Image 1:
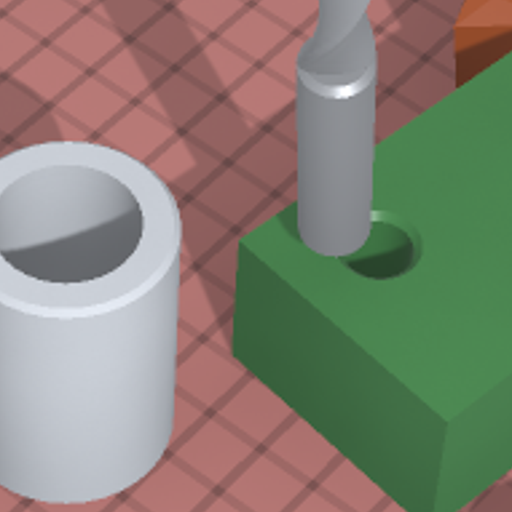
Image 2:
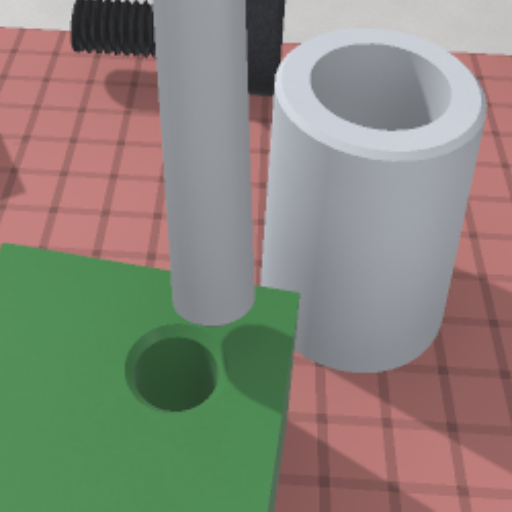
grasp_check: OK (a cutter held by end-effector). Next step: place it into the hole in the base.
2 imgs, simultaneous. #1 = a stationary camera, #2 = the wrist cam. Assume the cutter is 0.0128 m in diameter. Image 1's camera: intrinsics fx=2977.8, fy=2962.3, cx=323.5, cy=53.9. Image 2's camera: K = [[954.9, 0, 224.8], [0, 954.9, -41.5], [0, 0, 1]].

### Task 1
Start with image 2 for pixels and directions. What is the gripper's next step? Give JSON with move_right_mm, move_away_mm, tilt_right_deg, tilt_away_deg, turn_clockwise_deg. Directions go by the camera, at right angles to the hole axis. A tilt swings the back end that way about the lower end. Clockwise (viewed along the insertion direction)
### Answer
{"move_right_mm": -5.6, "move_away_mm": -6.3, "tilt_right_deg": 4, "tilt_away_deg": -11, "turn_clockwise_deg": 0}
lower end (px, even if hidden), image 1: (334, 227)
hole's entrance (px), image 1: (378, 244)
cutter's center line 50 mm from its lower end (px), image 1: (336, 82)
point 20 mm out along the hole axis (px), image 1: (386, 172)
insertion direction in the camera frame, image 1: [-0.06, 0.67, 0.74]
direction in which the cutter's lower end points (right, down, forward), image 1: [0.00, 0.52, 0.86]
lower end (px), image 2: (213, 303)
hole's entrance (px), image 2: (176, 367)
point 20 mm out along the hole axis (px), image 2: (177, 276)
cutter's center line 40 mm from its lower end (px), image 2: (202, 71)
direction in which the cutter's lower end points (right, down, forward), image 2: [0.04, 0.94, 0.33]
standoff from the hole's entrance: 6.7 mm
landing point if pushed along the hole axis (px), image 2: (212, 332)
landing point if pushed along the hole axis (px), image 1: (332, 251)

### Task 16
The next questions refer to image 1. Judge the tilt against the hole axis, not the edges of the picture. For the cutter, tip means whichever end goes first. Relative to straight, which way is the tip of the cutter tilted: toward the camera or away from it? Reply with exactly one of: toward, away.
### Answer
away

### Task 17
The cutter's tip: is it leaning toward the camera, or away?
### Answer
away
